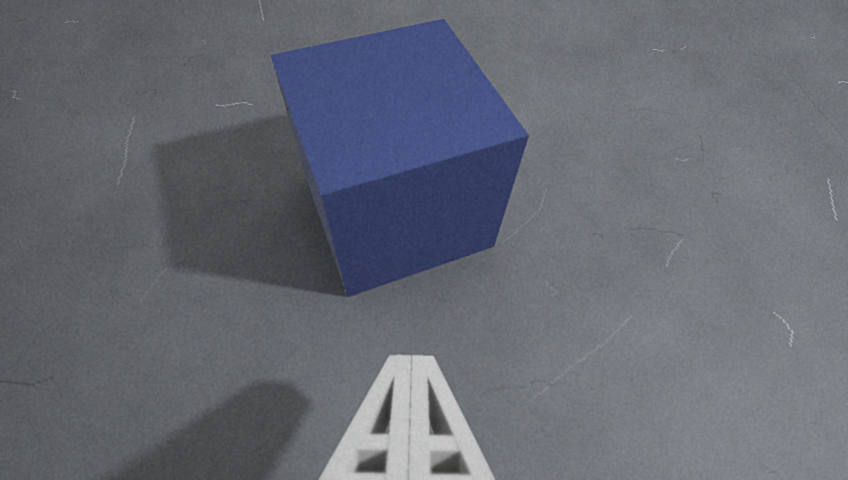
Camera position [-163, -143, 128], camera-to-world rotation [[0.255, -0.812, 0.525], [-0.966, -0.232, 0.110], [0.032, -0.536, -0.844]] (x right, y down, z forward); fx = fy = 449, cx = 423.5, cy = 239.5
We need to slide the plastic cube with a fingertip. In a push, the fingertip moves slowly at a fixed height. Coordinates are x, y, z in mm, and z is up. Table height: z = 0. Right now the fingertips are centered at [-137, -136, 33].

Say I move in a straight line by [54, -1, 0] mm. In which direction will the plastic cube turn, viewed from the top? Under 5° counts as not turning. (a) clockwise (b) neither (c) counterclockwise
c
